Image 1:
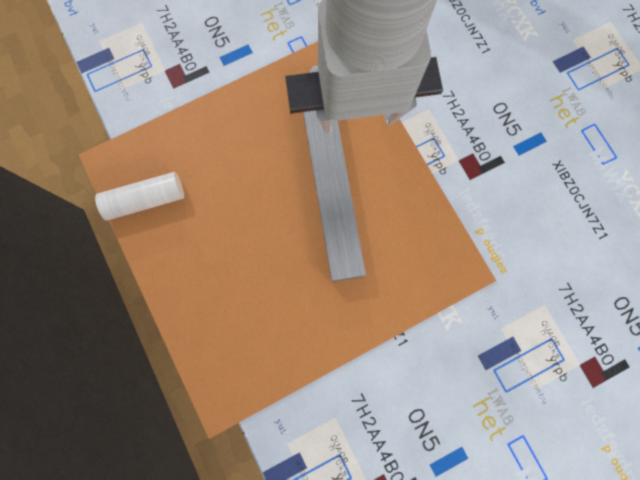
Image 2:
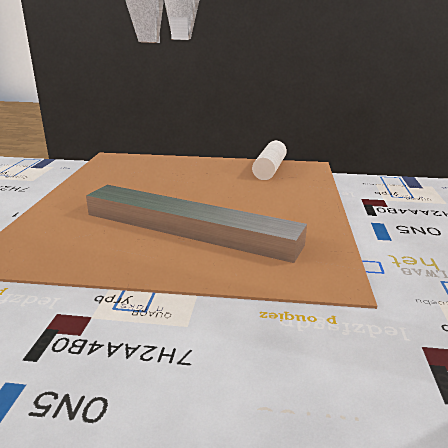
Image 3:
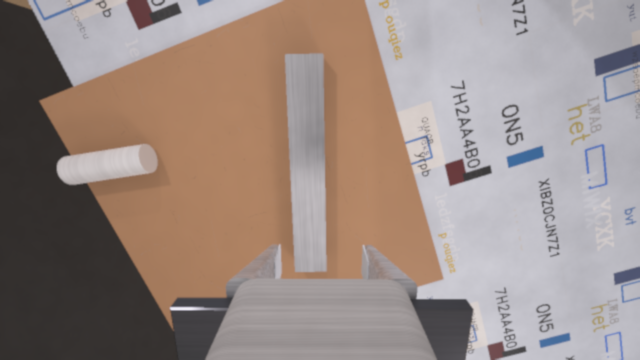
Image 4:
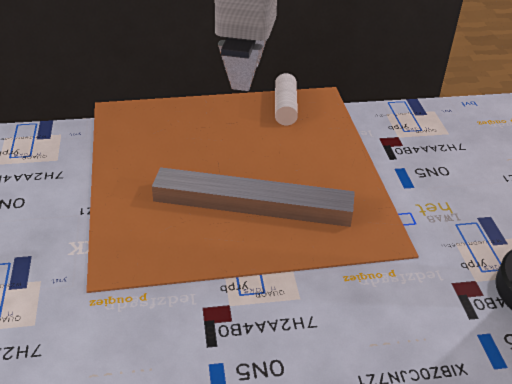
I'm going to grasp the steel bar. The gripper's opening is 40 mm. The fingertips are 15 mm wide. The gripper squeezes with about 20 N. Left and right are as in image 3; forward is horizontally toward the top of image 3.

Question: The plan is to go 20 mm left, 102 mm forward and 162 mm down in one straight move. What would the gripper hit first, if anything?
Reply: The steel bar
